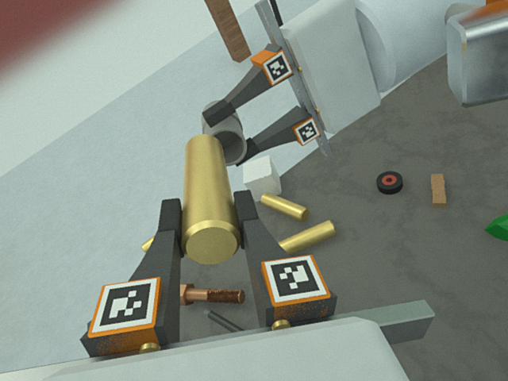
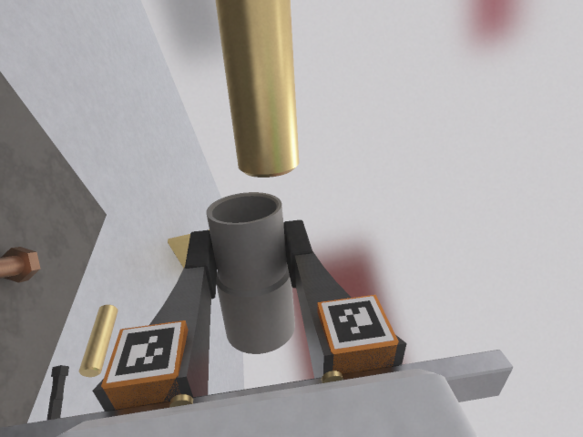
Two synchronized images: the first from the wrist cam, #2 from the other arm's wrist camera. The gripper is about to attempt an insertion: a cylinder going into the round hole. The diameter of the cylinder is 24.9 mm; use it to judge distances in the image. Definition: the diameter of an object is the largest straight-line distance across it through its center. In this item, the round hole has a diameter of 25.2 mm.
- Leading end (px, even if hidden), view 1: [204, 150]
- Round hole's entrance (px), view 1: [226, 148]
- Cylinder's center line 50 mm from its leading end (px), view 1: [207, 191]
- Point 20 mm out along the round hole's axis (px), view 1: [229, 161]
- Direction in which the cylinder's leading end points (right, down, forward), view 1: [-0.17, -0.54, 0.83]
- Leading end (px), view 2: [269, 168]
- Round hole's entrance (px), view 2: [244, 206]
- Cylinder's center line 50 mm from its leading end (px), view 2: [256, 30]
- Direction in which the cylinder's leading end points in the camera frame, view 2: [0.07, 0.89, 0.44]
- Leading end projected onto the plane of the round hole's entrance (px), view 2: [271, 192]
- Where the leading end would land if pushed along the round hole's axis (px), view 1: [203, 143]

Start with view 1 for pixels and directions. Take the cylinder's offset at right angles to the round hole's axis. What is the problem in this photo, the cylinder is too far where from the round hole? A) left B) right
A

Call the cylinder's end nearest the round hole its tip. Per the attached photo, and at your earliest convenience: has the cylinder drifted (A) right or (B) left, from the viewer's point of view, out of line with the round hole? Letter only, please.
B

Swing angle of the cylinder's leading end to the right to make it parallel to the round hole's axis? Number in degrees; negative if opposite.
0

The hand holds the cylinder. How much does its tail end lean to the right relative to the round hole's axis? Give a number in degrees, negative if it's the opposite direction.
0

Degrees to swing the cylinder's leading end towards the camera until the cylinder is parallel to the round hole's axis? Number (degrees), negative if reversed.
0

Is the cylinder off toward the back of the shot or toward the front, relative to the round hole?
Toward the front

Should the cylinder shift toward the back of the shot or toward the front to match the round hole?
Toward the back
